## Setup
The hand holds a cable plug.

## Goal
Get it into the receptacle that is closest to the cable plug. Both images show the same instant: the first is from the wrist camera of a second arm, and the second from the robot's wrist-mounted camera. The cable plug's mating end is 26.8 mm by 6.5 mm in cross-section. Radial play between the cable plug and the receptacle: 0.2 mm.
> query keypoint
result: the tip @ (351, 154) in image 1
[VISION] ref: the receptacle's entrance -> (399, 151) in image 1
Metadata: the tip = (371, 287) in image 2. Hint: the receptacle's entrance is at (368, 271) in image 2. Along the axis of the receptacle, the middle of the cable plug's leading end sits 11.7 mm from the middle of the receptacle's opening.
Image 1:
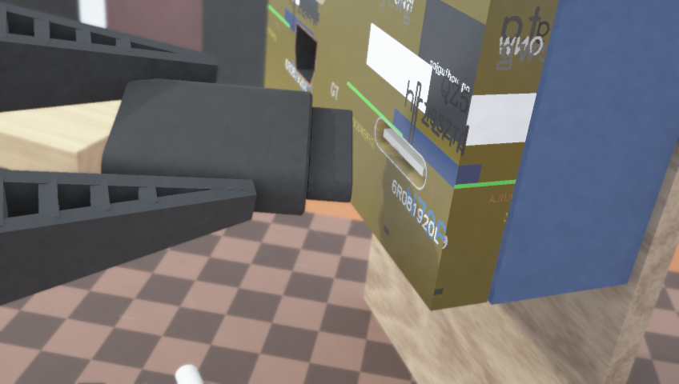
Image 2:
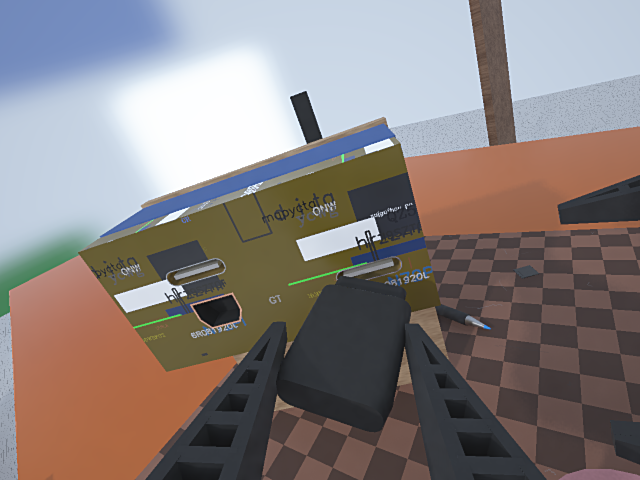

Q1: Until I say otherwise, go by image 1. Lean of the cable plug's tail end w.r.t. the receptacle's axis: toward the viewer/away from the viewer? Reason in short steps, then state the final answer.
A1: If it were straight, the cable plug would be seen about 69° from end-on
It's seen about 86° from end-on
Its tail end leans 86 - 69 = 17° away from the viewer, so its tip points toward the viewer
So: away

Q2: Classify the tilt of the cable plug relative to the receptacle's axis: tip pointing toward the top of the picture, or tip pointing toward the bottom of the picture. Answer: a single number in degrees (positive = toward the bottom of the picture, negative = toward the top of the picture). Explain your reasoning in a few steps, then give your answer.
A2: Tip at (351, 154)
50 mm back along its center line: (120, 136)
If it were straight, that would be at (113, 169)
The difference has a component of 34.8 px toward the top of the picture
At about 4.88 px/mm, that's 34.8 / 4.88 = 7.1 mm
Its tail end leans asin(7.1 / 50) = 8° that way, so its tip points toward the bottom of the picture
So: 8

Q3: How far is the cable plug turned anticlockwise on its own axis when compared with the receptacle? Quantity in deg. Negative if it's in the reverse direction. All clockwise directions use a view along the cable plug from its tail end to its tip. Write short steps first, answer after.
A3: Across its tip, its midline runs from (349, 165) to (352, 143)
Matched to the receptacle, that would run from (349, 167) to (352, 141)
So it's rolled about 18° clockwise
So: -18

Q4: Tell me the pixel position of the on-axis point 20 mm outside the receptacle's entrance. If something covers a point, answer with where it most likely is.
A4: (315, 157)

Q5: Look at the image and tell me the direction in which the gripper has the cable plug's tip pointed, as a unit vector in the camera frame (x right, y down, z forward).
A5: [0.99, 0.08, 0.07]

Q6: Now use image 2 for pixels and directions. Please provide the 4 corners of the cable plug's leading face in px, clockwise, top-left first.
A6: (337, 274), (406, 287), (405, 300), (338, 287)

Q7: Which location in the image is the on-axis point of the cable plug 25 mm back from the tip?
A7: (352, 334)

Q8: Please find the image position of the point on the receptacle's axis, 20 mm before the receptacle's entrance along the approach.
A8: (372, 300)

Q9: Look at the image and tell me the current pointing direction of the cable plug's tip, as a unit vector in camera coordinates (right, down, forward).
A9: [0.35, -0.49, 0.80]

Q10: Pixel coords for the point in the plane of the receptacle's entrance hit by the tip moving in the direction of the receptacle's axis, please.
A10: (368, 271)

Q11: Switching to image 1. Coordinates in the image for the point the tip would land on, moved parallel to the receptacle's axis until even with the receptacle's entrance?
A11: (399, 151)

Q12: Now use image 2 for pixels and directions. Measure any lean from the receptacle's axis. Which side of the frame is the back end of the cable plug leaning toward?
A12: Left

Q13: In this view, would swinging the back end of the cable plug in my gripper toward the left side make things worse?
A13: Yes
